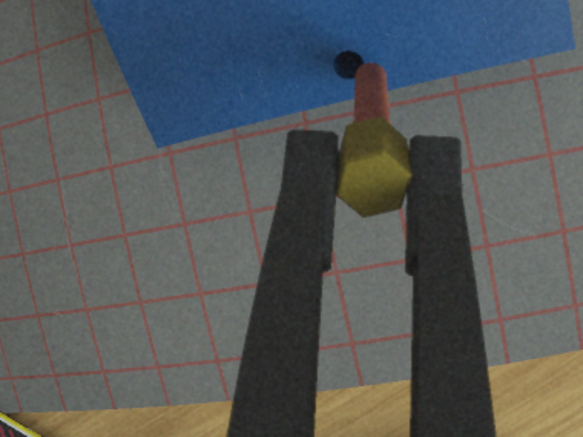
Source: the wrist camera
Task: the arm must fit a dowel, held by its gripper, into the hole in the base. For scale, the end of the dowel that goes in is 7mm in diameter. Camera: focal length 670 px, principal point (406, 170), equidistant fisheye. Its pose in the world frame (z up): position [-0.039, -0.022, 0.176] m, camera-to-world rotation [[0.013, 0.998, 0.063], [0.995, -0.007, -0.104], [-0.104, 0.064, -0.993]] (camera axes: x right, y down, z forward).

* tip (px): (370, 77)
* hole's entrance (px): (348, 65)
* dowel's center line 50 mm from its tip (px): (373, 182)
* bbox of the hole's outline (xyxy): [333, 50, 364, 79]
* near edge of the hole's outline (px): (350, 50)
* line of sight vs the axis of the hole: 24°
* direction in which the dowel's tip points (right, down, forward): [-0.06, -0.46, 0.89]
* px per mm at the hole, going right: 4.3
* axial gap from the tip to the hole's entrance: 5 mm

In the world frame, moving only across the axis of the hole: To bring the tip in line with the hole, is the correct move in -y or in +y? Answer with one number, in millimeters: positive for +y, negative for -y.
-5

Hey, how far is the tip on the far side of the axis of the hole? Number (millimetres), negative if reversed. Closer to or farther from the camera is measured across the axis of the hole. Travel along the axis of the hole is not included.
0

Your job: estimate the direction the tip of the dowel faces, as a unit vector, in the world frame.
[-0.40, -0.15, -0.90]

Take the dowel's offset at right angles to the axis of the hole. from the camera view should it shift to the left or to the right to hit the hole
to the left

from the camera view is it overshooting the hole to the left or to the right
to the right

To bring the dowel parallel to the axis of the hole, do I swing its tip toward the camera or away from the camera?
toward

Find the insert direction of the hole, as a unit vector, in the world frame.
[-0.48, -0.10, -0.87]

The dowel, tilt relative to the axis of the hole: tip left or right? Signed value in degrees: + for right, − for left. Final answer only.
-1

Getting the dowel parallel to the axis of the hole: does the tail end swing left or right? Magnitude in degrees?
left, 1°
